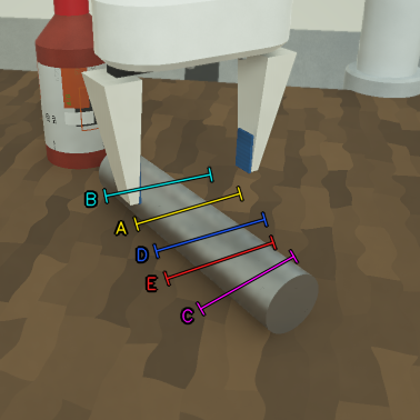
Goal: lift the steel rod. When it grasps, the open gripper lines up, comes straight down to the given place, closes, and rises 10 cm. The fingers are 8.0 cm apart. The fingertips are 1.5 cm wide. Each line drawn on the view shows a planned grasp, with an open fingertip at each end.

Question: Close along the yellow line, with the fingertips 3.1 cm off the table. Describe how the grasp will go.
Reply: It slips out of the fingers as they lift.
